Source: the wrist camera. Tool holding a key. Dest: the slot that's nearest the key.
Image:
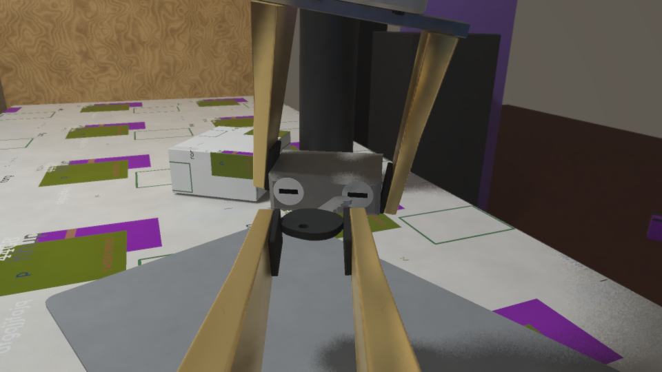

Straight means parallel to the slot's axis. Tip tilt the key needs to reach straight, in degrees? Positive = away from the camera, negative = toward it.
-6°
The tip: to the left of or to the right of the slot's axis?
Left
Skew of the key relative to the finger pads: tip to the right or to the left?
Right
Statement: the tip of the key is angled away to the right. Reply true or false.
true
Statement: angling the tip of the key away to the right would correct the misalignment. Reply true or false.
false
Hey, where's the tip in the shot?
(346, 198)
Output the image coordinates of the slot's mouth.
(357, 195)
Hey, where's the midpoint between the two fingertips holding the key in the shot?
(312, 224)
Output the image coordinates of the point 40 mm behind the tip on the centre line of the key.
(303, 229)
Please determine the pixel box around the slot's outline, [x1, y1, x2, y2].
[347, 192, 367, 198]
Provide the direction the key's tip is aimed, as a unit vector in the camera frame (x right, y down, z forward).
[0.43, -0.27, 0.86]
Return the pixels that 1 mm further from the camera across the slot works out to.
1.9
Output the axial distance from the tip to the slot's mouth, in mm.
5.4 mm
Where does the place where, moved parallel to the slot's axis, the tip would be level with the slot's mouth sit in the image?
(347, 192)
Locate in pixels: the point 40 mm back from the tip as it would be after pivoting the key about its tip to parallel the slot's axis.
(336, 247)
